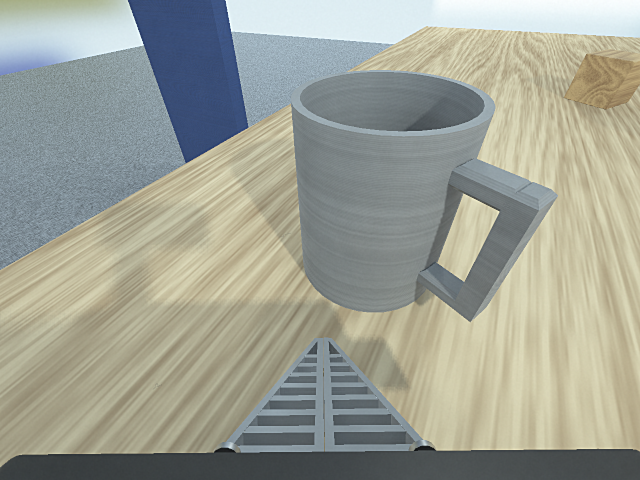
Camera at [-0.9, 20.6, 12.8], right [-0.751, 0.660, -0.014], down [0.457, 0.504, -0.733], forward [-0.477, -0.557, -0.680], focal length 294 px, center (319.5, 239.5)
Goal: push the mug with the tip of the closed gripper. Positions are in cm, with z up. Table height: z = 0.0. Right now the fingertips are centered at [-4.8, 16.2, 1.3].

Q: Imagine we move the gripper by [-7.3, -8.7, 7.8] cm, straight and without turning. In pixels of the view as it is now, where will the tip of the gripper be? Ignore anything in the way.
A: [315, 65]

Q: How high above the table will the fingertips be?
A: 9.1 cm

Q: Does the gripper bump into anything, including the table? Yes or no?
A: Yes

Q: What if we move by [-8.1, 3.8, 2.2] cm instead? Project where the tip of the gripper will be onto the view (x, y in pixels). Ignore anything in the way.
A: [525, 265]

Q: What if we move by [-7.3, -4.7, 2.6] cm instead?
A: [364, 183]
